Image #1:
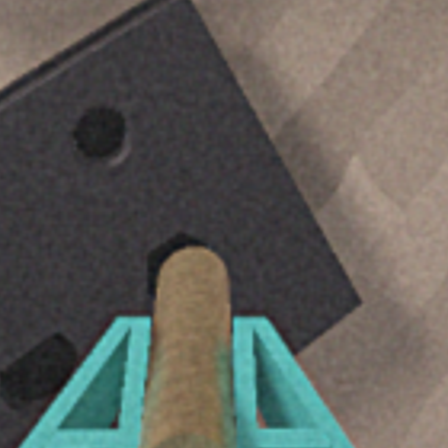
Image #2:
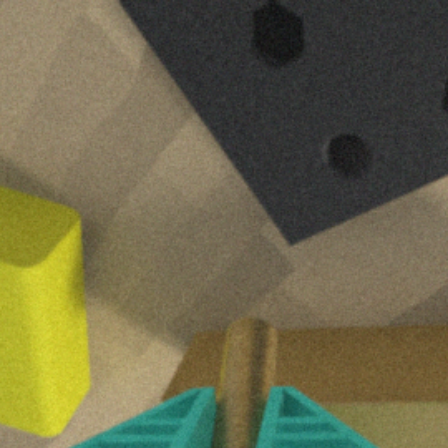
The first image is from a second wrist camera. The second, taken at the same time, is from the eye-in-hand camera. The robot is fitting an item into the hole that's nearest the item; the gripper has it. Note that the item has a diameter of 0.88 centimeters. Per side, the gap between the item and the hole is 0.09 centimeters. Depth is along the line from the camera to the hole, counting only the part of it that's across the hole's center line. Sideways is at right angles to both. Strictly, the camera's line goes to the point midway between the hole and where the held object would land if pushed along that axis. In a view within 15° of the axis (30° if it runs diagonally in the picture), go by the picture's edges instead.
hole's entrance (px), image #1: [102, 136]
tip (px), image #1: [193, 283]
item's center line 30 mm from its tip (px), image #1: [188, 421]
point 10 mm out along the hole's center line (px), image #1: [107, 151]
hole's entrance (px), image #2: [346, 156]
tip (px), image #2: [251, 336]
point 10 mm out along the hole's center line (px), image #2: [338, 176]
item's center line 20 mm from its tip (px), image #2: [243, 421]
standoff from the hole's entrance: 0.069 m
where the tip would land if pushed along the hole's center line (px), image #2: [330, 155]
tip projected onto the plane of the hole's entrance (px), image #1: [122, 134]
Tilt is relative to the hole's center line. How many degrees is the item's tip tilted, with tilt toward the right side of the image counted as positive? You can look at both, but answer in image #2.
-12°
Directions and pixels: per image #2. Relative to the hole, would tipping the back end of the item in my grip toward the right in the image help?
No
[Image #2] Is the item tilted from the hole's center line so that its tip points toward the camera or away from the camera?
away
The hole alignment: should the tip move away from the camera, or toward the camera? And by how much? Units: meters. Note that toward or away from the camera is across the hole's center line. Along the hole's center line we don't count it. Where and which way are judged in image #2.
toward, 0.002 m
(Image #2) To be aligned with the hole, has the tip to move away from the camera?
no
